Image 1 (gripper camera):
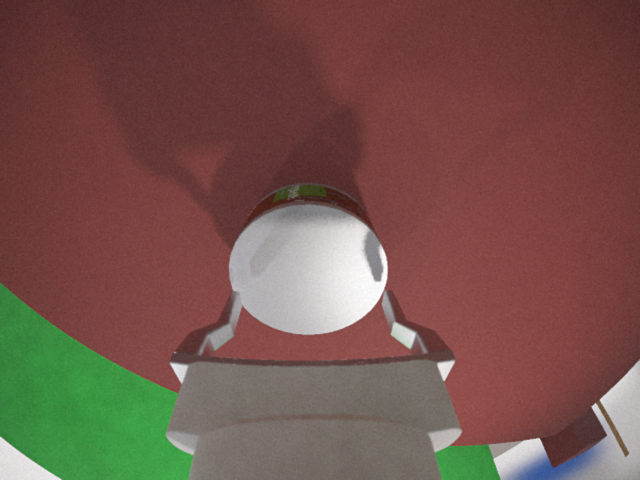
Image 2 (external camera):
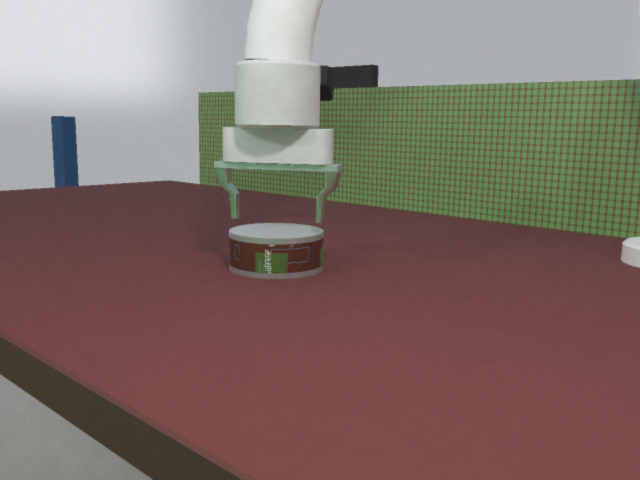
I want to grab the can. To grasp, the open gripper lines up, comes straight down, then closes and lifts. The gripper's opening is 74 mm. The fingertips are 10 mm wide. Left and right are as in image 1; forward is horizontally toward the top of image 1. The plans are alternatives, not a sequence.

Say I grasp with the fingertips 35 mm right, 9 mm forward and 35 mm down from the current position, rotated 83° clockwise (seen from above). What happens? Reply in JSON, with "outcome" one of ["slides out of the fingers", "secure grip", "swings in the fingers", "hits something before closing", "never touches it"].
{"outcome": "slides out of the fingers"}

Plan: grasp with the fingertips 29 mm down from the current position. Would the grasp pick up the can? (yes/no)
no

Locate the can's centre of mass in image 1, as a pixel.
[308, 262]

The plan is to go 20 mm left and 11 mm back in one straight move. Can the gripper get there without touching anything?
Yes.

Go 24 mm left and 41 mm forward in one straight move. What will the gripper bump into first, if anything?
Nothing

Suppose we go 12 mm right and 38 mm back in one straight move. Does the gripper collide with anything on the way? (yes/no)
no
